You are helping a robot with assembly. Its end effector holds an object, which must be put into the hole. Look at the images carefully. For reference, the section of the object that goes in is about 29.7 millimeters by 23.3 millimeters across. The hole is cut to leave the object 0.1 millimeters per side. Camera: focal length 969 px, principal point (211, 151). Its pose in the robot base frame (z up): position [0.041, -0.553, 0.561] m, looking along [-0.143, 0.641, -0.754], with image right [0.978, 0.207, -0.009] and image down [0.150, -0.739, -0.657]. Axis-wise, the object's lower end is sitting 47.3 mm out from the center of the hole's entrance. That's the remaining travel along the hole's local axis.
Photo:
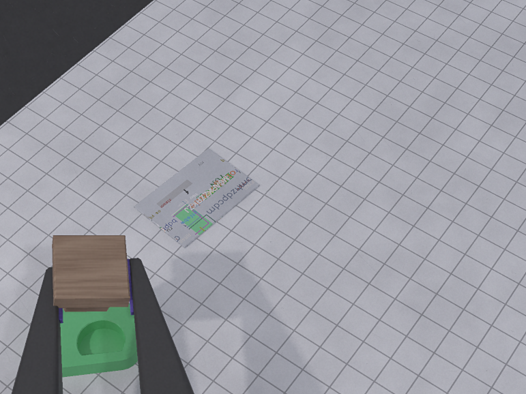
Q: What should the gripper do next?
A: Tilt the object's tail end 10.2° to the left and 4.5° further from the camera, pivoting on its leading end. Move the object 4 mm to the right and 2 mm nearer to the camera. Then slide it straight in.

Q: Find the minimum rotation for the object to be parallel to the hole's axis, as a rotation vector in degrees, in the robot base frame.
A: [0, -11, 0]

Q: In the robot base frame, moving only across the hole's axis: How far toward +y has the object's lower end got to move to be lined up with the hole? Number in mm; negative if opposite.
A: 0

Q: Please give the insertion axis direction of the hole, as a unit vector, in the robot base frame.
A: [0.00, 0.00, -1.00]

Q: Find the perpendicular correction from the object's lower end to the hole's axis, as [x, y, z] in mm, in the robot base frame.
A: [4.7, 0.3, 0.0]
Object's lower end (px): (85, 299)
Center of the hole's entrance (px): (100, 340)
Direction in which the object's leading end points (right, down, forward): [-0.18, 0.62, 0.76]
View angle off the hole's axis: 30.7°
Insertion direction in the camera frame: [0.01, 0.66, 0.75]
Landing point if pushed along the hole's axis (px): (93, 339)
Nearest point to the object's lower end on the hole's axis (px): (93, 299)
